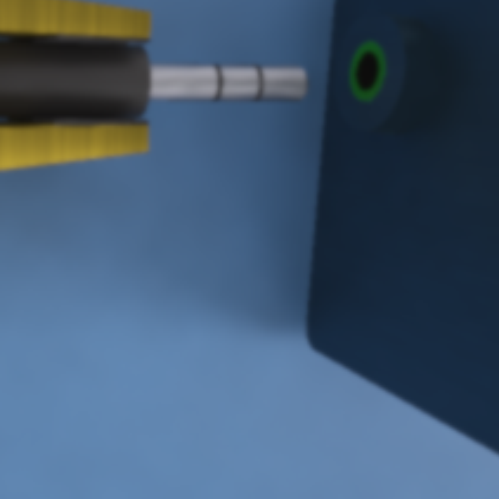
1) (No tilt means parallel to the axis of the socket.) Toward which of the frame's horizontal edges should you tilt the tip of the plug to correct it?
Toward the bottom edge
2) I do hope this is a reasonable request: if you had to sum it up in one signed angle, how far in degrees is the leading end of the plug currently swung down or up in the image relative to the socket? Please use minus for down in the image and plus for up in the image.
+6°
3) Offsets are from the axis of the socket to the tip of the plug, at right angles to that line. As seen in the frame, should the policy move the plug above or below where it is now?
Above
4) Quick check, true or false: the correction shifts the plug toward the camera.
True
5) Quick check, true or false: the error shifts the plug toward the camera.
False
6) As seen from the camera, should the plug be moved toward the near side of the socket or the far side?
near
